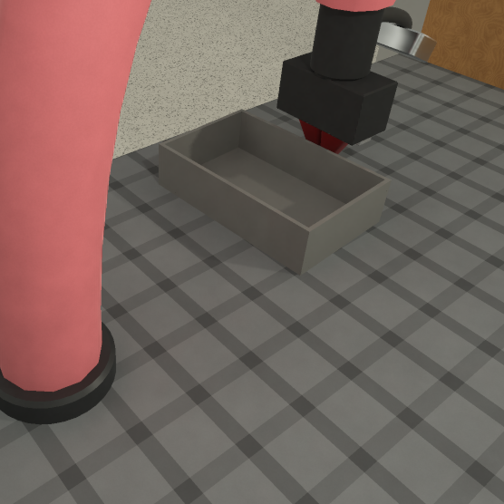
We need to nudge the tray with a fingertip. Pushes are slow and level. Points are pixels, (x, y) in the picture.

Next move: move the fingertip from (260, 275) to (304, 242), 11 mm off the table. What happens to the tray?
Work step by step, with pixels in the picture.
In the picture, it goes mostly right.
The center of mass is at (266, 188).
The push's line passes below the center of mass.
Pushing right, below the center of mass, turns it counterclockwise.
Answer: It slides, and turns counterclockwise by about 15° (seen from above).
